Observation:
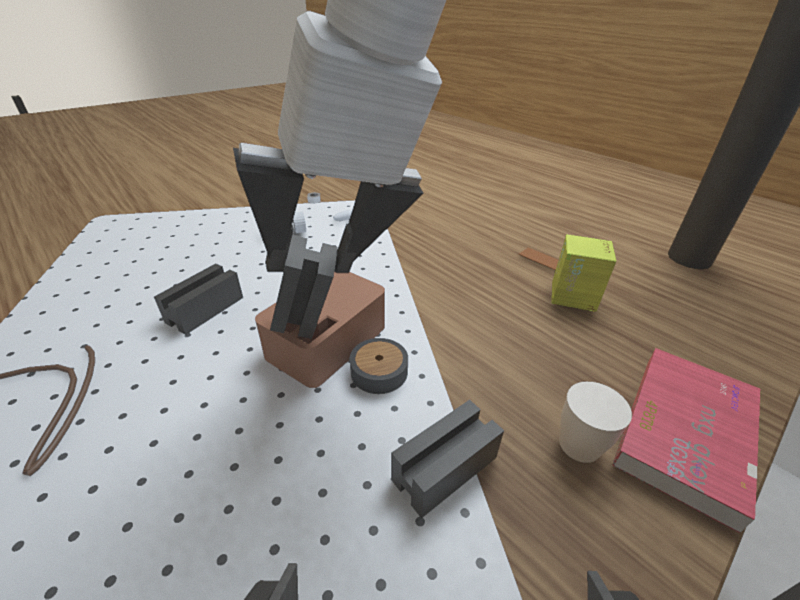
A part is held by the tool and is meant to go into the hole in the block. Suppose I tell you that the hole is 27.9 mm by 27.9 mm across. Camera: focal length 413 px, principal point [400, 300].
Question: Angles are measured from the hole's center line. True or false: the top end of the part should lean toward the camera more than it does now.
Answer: False

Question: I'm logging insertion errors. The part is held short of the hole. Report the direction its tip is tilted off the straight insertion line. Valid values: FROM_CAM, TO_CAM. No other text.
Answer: FROM_CAM

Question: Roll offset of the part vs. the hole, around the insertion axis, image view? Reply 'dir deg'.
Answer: ccw 38

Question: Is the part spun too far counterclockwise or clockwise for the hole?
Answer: Counterclockwise

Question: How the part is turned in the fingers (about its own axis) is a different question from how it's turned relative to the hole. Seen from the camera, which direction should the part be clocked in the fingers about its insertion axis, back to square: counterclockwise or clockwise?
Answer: counterclockwise

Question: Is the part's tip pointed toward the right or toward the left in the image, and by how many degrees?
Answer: Toward the left, 16°

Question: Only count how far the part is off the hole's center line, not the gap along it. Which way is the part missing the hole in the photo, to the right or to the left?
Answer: It's missing it to the left.

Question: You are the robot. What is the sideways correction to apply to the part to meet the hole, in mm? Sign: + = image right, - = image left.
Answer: +9.1 mm
